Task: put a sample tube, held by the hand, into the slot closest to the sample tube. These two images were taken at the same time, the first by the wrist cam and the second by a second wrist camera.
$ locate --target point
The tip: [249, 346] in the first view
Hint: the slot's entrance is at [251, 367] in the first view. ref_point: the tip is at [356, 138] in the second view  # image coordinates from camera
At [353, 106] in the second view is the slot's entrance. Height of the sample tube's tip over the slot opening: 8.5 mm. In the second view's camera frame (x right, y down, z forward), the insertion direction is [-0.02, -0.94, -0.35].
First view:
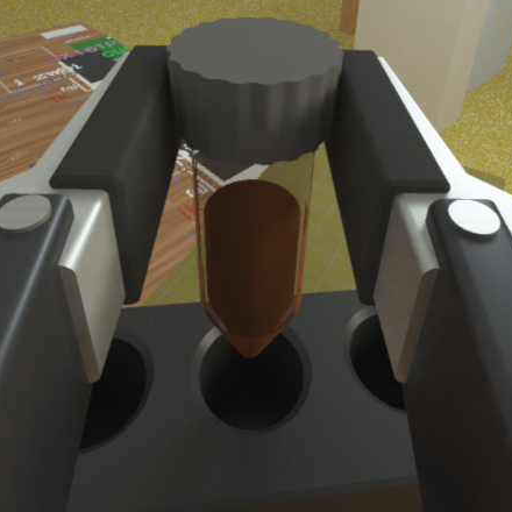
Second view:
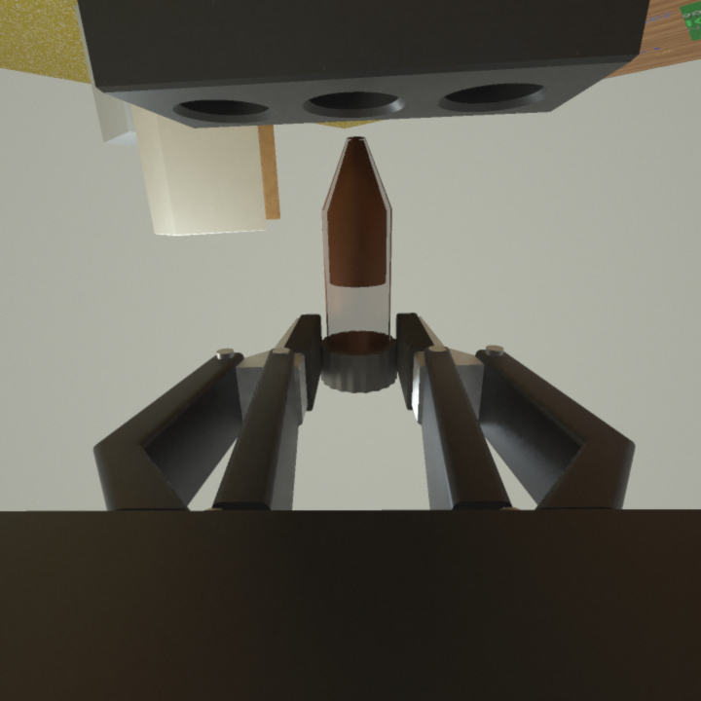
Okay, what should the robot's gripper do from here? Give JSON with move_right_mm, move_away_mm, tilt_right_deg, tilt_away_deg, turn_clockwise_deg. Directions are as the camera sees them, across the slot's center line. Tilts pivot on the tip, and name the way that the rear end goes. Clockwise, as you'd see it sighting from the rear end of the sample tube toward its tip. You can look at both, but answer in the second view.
{"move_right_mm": -0.6, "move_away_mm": -0.1, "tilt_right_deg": 0, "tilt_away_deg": 0, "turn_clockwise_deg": 0}
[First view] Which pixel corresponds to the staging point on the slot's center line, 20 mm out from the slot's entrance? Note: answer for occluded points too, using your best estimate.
[252, 317]
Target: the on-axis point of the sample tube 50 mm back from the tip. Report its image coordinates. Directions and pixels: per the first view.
[252, 190]
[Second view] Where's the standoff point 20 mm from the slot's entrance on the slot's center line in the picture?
[354, 178]
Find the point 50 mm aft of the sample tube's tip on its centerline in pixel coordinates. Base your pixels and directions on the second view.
[358, 296]
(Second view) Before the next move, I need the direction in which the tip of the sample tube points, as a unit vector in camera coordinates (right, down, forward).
[-0.02, -0.94, -0.35]
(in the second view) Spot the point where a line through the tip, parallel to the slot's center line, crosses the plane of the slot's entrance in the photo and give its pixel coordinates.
[355, 106]
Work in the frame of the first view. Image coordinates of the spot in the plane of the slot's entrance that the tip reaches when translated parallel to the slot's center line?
[249, 366]
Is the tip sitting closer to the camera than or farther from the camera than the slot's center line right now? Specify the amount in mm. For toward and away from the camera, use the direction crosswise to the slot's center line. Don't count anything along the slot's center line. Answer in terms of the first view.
Farther, 0.1 mm
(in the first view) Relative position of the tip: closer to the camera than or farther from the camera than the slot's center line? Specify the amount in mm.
Farther, 0.1 mm
